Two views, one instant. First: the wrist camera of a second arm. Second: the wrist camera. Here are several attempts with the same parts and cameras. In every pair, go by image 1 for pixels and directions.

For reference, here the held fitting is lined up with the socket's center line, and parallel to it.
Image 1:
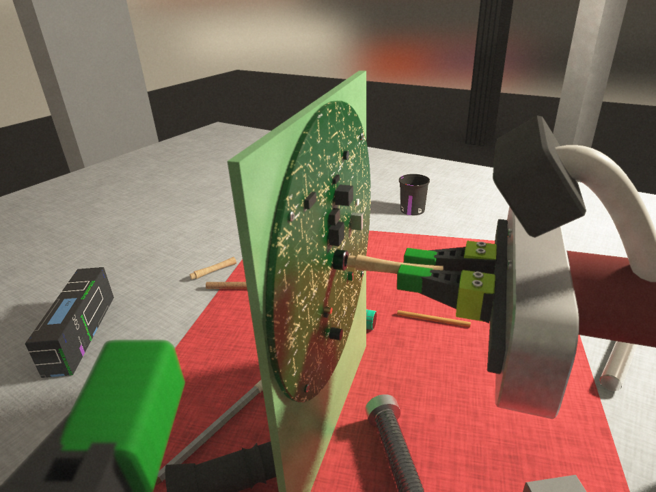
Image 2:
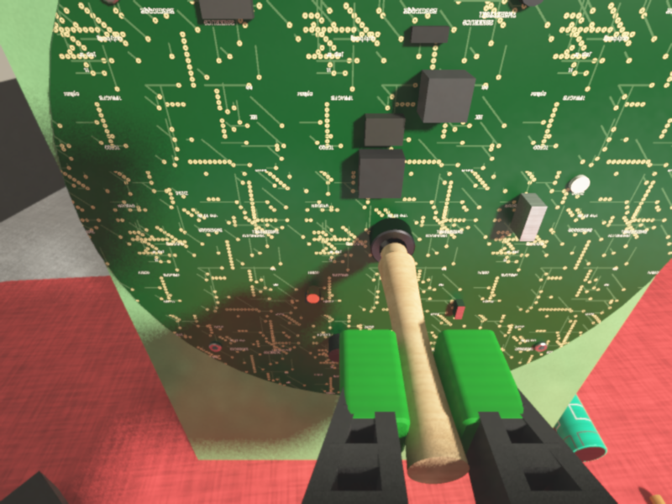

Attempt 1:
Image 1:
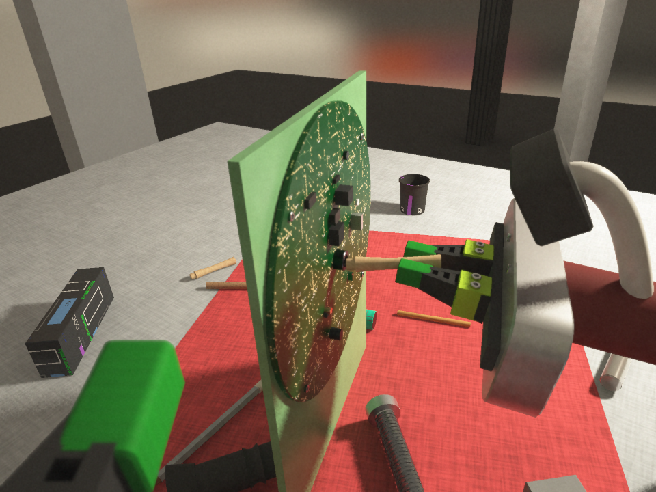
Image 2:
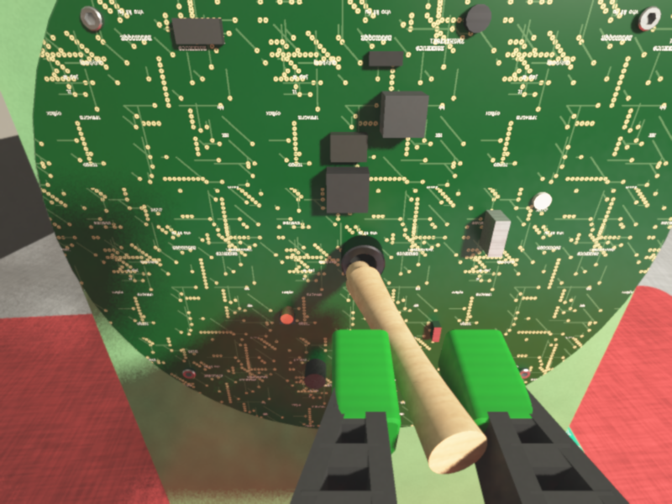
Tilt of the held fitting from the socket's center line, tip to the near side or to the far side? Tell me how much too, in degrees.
near side, 9°
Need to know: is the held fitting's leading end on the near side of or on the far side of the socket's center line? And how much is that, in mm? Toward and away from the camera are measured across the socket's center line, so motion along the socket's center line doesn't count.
0 mm
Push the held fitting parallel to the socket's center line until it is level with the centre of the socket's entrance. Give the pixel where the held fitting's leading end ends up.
x=345, y=264

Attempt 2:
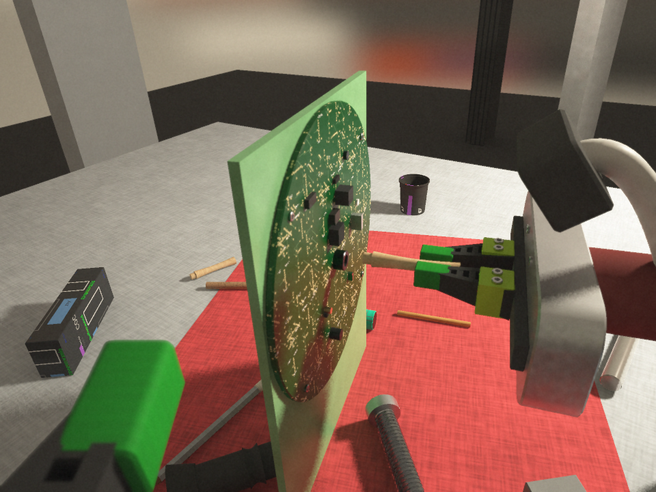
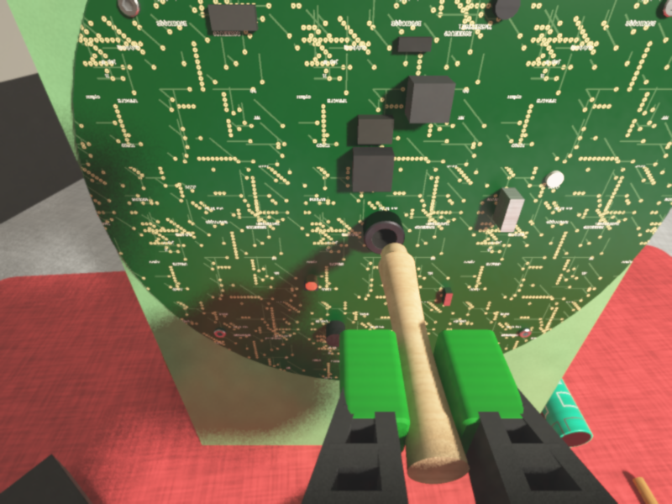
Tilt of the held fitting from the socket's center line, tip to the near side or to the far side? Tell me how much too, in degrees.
0°
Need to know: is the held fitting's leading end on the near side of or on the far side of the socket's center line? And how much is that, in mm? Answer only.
near side, 1 mm
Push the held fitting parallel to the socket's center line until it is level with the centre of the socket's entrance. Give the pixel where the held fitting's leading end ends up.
x=346, y=255

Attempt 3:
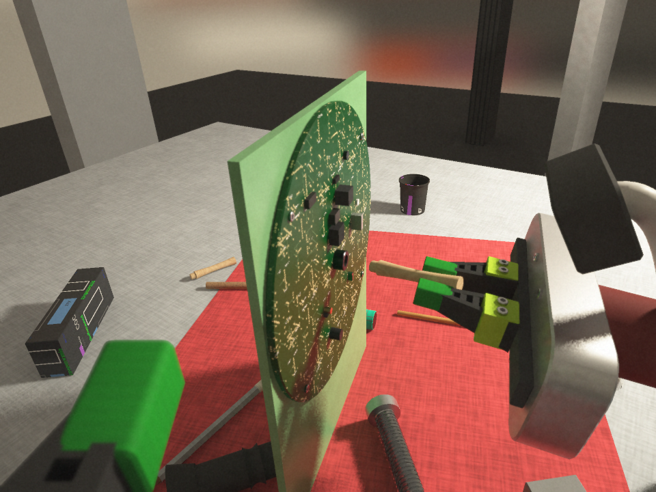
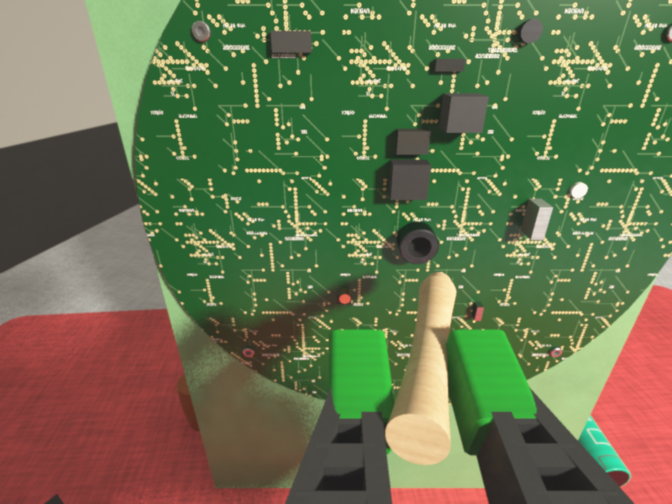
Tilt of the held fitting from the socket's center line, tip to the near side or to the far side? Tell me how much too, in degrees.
far side, 19°
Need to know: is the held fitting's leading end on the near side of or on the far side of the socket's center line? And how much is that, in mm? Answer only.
far side, 4 mm
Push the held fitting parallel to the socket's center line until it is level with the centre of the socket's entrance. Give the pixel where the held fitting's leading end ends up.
x=347, y=262

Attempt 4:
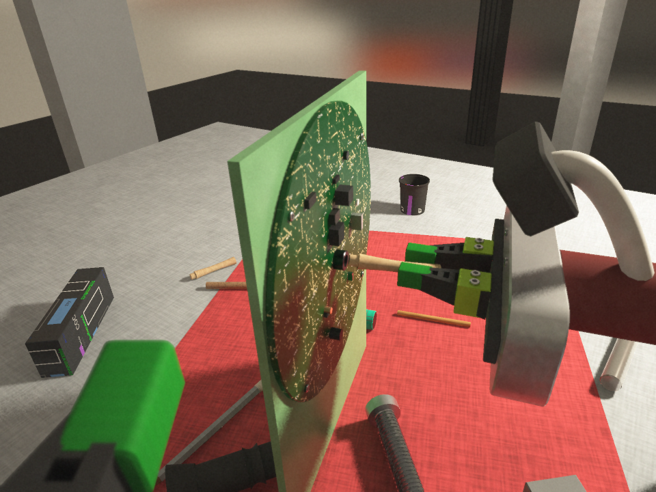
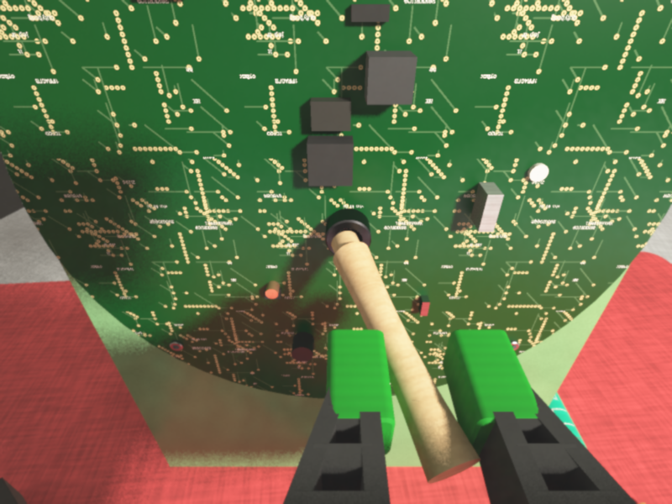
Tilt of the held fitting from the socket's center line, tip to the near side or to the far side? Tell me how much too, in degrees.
near side, 22°
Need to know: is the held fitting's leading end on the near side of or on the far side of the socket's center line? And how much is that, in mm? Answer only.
near side, 2 mm
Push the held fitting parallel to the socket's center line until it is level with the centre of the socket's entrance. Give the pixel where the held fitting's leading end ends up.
x=345, y=259

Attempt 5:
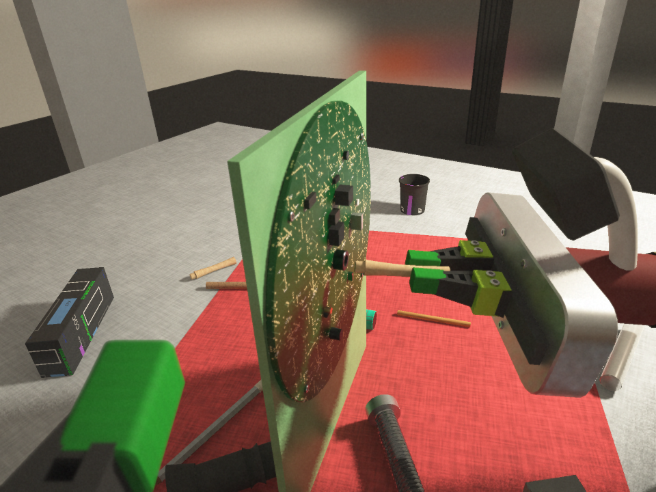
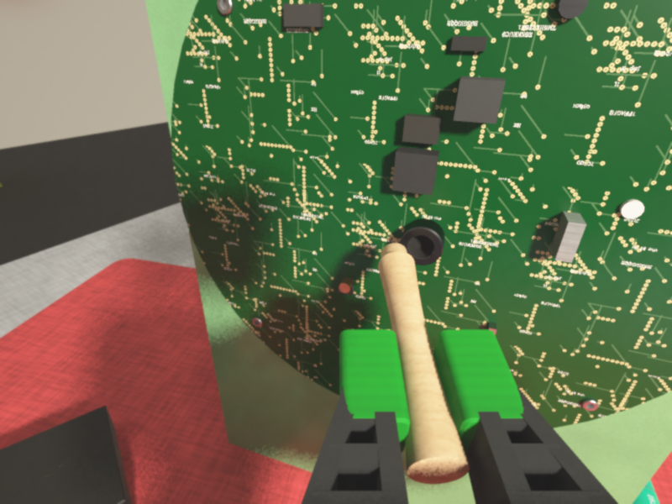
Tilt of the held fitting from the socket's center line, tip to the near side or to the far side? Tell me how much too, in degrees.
near side, 20°
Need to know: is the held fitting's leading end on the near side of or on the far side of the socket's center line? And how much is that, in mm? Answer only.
near side, 6 mm
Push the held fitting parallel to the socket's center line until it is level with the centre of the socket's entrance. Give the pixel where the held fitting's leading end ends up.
x=342, y=265
